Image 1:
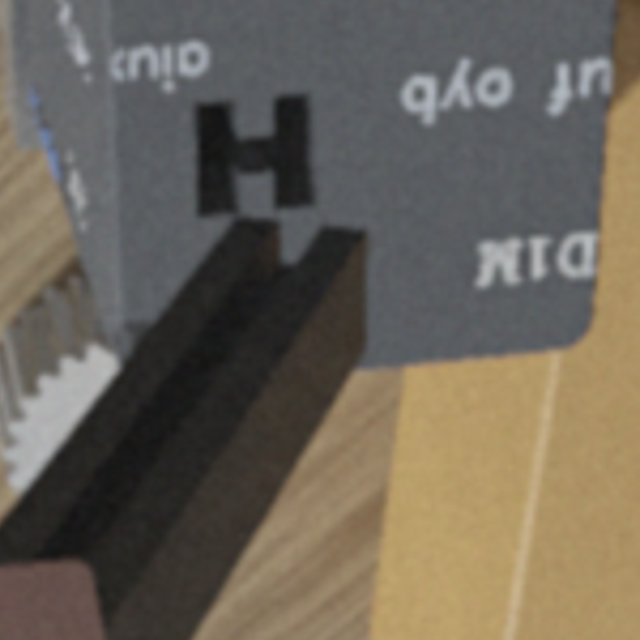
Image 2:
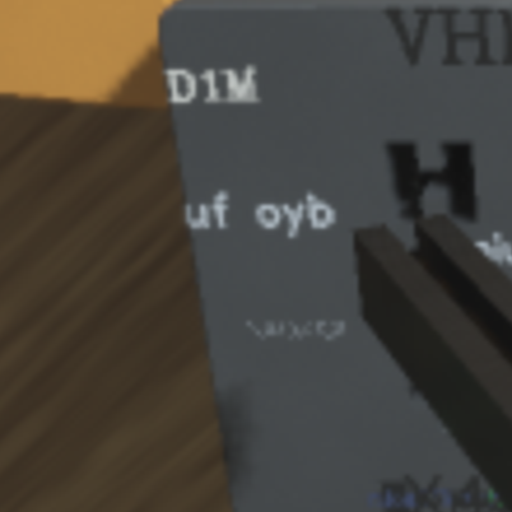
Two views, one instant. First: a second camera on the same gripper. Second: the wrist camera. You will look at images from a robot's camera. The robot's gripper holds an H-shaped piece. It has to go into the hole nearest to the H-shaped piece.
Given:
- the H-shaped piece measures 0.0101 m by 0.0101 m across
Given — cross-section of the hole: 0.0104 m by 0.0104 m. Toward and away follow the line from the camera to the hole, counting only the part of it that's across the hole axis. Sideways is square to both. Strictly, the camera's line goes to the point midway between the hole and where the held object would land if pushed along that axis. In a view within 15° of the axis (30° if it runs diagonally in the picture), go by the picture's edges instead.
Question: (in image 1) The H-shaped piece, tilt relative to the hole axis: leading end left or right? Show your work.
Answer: Leading end at [301, 283]
30 mm back along its center line: [171, 475]
If it were straight, that would be at [403, 482]
The difference has a component of 202.7 px left
At about 15.58 px/mm, that's 202.7 / 15.58 = 13.0 mm
Its tail end leans asin(13.0 / 30) = 26° that way, so its leading end points right
So: right

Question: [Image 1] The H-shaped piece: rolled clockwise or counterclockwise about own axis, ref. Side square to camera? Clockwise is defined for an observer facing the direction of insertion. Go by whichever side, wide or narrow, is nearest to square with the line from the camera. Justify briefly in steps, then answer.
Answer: Across its leading end, its midline runs from [237, 275] to [367, 291]
Square to the camera, that would run from [245, 246] to [357, 321]
So it's rolled about 30° counterclockwise
So: counterclockwise
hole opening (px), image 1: [256, 155]
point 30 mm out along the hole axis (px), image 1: [339, 310]
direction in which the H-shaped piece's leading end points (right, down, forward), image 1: [0.39, -0.47, 0.79]
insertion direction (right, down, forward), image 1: [-0.09, -0.48, 0.87]
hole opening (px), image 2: [431, 183]
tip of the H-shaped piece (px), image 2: [403, 265]
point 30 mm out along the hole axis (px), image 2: [377, 284]
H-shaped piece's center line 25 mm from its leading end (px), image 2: [483, 357]
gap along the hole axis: 25.0 mm
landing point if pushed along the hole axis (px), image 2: [445, 183]
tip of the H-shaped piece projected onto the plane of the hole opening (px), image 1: [236, 157]
